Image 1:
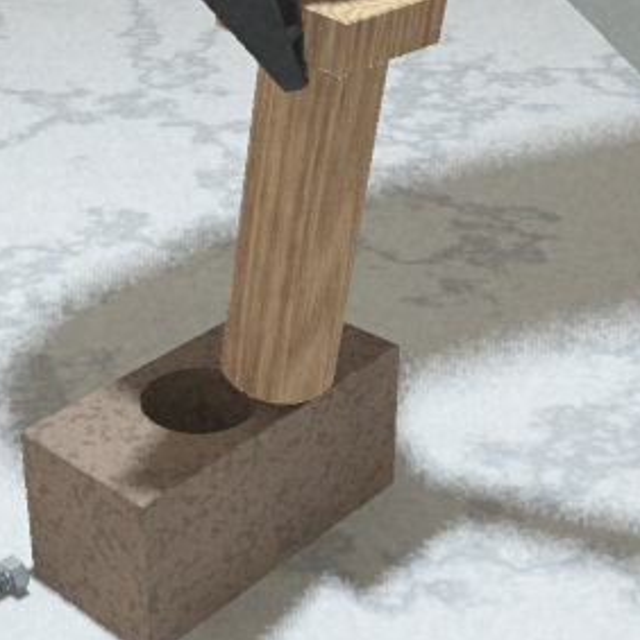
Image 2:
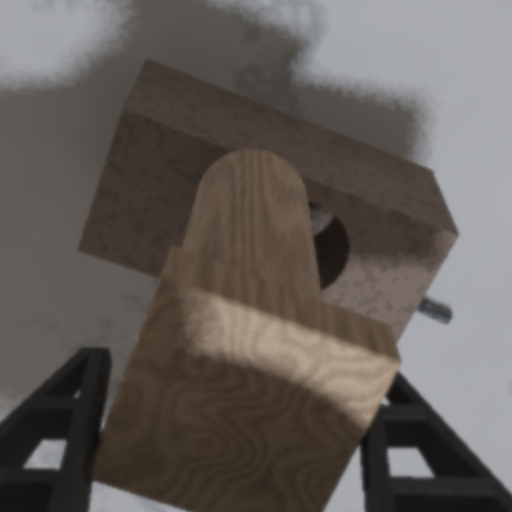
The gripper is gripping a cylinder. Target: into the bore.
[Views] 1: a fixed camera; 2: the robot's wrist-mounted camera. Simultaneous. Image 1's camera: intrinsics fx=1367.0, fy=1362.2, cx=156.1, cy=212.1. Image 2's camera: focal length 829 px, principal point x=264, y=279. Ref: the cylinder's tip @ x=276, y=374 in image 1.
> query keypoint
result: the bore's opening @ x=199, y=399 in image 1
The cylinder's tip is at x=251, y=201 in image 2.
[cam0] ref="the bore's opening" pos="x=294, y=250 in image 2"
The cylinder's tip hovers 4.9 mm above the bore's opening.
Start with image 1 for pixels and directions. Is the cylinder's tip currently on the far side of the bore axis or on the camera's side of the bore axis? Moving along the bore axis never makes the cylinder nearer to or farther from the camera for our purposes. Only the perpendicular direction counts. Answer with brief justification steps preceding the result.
Image 1: leading end at x=276, y=374, bore at x=199, y=399
Image 2: leading end at x=251, y=201, bore at x=294, y=250
Let g be the gap along the axis, d the offset away from image 1's camera, and s the offset to the right in image 1
s ≈ 21.3 mm
In image 1 it looks 6.4 mm out along the axis: 0.84 g + 0.55 d - 0.02 s = 6.4
In image 2 it looks -11.3 mm across the axis (right is positive): -0.95 d - 0.31 s = -11.3
Solving: g = 4.9 mm, d = 4.9 mm
So: Far side
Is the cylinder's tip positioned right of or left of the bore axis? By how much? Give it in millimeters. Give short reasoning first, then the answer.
Leading end at x=276, y=374, bore at x=199, y=399
Gap along the axis ≈ 4.9 mm
Pushed straight in, it lands at x=276, y=389
Its miss has a component of 77.3 px right
Scale that way ≈ 3.64 px/mm
Offset = 77.3 / 3.64 = 21.2 mm
So: Right, 21.2 mm
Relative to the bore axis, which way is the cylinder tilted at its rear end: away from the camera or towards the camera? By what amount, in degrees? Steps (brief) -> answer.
If it were straight, the cylinder would be seen about 58° from end-on
It's seen about 55° from end-on
Its rear end leans 58 - 55 = 3° towards the camera, so its leading end points away from the camera
So: Towards, 3°
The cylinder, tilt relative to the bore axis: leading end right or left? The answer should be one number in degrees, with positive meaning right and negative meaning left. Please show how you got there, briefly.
Leading end at x=276, y=374
50 mm back along its center line: x=300, y=216
If it were straight, that would be at x=276, y=210
The difference has a component of 22.9 px right
At about 3.88 px/mm, that's 22.9 / 3.88 = 5.9 mm
Its rear end leans asin(5.9 / 50) = 7° that way, so its leading end points left
So: -7
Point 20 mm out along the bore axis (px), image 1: x=197, y=336
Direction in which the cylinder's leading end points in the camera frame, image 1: [-0.08, 0.87, 0.48]
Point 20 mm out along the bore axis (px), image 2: x=295, y=284
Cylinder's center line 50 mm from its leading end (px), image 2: x=247, y=269
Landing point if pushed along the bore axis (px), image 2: x=252, y=194
